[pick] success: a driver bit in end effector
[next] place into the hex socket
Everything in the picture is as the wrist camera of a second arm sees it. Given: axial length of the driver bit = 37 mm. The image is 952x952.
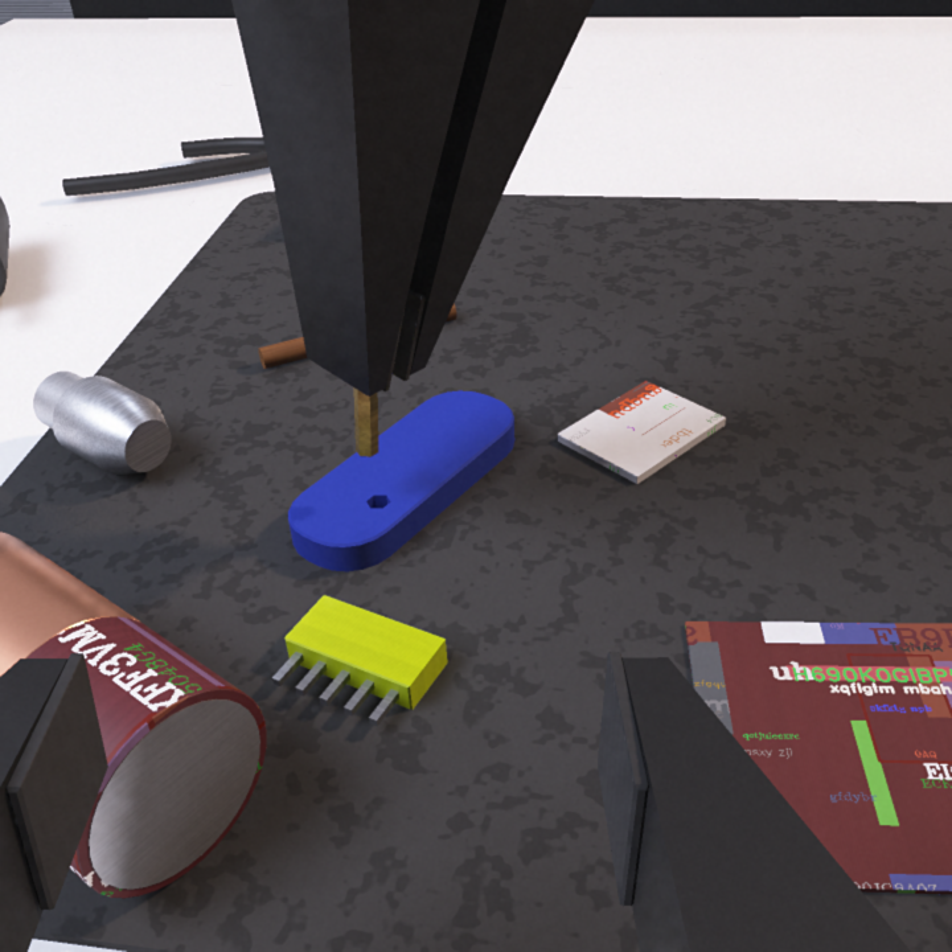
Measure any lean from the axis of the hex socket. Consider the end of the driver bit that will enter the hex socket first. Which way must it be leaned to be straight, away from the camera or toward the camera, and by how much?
Away from the camera, 6°
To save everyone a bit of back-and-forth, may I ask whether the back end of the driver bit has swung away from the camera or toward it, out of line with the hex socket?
Away
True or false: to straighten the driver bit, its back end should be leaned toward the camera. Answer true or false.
true
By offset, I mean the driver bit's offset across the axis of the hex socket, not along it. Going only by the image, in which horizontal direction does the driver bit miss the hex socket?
Leftward
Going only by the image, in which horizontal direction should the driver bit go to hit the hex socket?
Rightward
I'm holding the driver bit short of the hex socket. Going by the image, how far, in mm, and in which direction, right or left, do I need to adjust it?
1.0 mm, right
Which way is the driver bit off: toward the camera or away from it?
Away from the camera, 1.1 mm.
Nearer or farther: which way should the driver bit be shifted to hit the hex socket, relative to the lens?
Nearer
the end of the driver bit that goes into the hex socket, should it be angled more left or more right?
right
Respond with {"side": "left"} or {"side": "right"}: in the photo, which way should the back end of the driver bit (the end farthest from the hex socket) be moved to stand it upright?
{"side": "left"}
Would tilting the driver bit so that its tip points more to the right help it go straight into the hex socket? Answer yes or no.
yes
